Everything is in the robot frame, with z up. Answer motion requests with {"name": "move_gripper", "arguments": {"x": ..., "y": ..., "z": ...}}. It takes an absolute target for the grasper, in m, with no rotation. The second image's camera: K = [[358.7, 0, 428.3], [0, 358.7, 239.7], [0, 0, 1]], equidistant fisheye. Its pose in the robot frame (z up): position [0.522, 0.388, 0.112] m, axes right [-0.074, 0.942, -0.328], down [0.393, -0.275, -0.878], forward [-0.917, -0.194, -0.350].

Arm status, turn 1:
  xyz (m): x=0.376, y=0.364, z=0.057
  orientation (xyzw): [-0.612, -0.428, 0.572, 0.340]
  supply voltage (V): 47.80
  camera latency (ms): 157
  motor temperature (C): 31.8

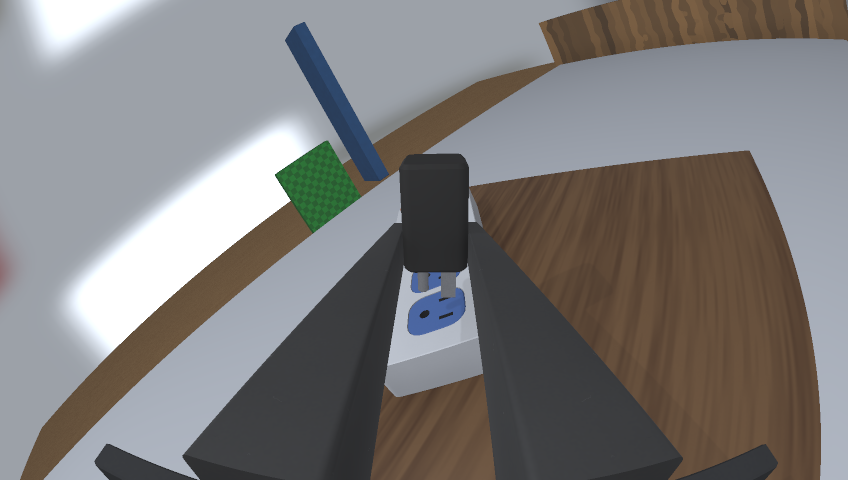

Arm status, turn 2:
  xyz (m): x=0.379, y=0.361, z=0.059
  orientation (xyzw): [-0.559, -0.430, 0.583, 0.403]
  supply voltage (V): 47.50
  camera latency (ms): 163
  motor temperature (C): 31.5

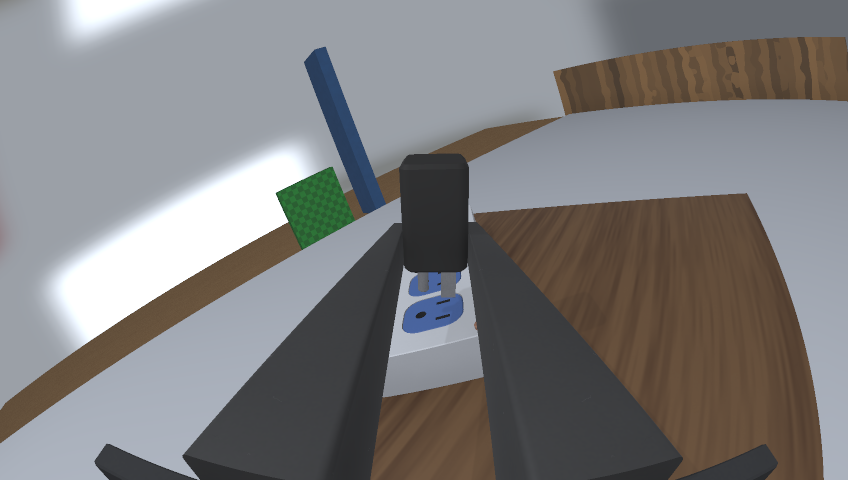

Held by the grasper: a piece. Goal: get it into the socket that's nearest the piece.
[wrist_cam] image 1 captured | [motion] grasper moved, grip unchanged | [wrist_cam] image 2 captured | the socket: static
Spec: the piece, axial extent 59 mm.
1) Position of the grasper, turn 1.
x=0.376, y=0.364, z=0.057

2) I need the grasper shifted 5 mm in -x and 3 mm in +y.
{"name": "move_gripper", "arguments": {"x": 0.374, "y": 0.364, "z": 0.059}}

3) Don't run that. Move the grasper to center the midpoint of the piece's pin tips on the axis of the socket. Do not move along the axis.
{"name": "move_gripper", "arguments": {"x": 0.378, "y": 0.355, "z": 0.059}}
